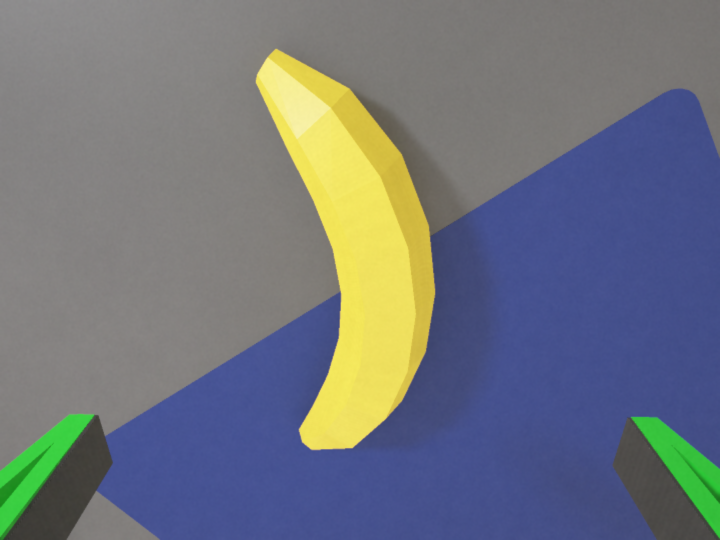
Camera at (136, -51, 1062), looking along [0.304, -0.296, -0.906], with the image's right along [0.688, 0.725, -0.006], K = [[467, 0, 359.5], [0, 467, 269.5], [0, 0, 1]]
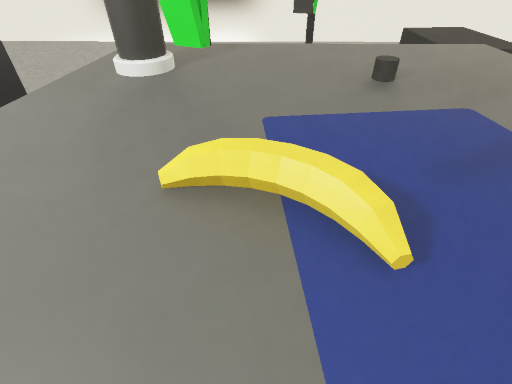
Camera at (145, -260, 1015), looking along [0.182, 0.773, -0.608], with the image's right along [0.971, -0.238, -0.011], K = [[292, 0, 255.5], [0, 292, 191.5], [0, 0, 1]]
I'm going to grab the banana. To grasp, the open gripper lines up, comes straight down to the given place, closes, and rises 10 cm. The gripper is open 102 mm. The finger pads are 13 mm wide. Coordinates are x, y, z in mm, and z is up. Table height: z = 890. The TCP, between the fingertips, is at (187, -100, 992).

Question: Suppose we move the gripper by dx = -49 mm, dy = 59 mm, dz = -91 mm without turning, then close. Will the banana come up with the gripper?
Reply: No.

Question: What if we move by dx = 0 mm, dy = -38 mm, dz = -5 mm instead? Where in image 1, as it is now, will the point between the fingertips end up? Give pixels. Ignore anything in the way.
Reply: (244, 506)

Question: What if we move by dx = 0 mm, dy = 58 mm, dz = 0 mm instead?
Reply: (623, 255)

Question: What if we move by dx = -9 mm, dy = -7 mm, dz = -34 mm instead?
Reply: (321, 338)

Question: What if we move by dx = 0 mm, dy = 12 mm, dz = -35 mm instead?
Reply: (394, 316)
